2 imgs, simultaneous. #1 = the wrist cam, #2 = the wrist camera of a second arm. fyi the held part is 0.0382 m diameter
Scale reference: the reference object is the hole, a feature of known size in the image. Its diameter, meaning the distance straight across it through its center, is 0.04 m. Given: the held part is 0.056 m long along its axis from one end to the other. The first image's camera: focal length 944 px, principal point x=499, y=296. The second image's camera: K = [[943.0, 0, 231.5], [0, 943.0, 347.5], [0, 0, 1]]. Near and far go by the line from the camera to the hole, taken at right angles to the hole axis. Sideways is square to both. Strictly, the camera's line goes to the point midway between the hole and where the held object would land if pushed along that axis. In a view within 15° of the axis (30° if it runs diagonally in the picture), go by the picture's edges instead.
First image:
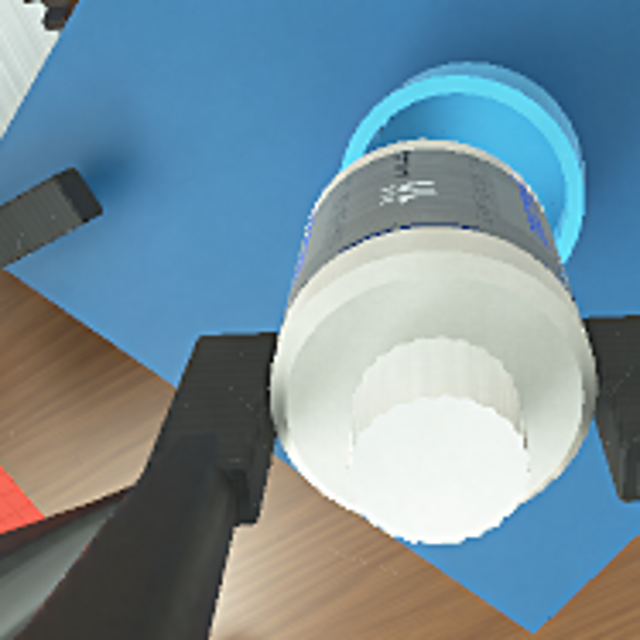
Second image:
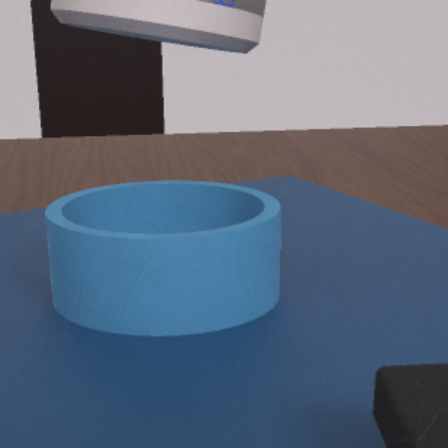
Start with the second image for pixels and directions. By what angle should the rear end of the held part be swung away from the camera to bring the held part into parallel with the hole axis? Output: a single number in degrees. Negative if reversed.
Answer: -6
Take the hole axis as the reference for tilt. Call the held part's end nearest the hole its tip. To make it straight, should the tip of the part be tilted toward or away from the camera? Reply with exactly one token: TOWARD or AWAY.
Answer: AWAY
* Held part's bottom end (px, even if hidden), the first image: x=429, y=253
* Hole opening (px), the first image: x=460, y=200
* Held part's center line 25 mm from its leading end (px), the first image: x=432, y=331
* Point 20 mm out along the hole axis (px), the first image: x=446, y=231
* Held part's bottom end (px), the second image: x=154, y=38
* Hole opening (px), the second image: x=163, y=206
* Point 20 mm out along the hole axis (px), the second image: x=160, y=102
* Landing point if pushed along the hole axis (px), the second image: x=161, y=207
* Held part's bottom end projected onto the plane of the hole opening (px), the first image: x=454, y=200
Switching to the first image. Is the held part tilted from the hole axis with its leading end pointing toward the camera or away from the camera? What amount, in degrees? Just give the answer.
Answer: Toward, 1°
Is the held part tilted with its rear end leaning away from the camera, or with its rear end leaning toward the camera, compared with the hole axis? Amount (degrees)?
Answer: Away, 1°
